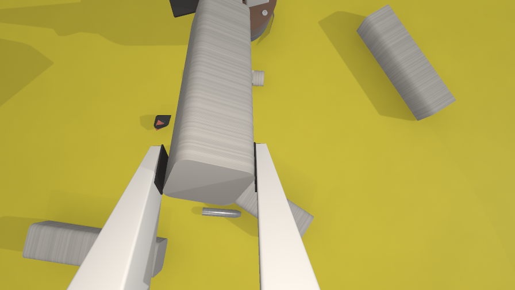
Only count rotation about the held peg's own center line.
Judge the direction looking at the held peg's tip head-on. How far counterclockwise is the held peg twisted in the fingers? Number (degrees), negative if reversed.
25.0
